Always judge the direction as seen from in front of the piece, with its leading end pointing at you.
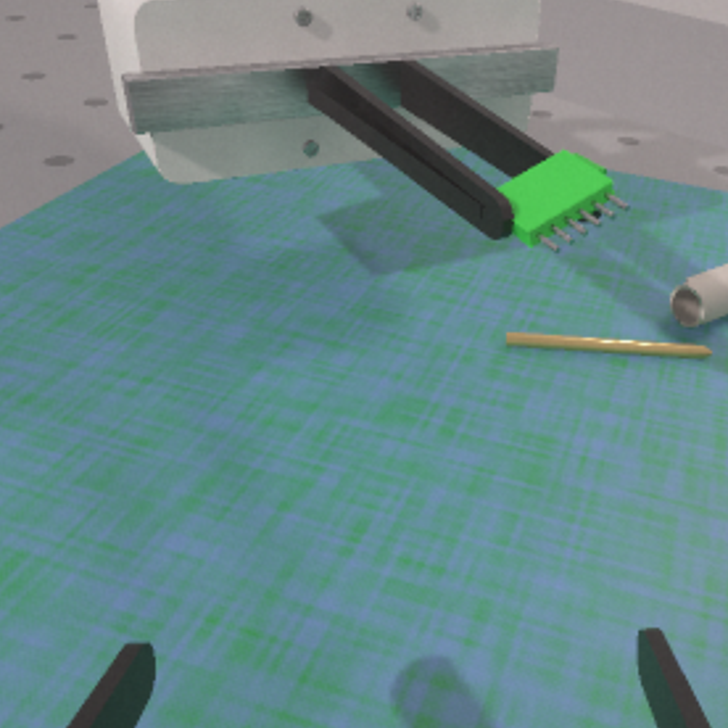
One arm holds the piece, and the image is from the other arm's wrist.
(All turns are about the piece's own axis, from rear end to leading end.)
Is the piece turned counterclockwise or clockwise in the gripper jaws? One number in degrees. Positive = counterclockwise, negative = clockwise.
21
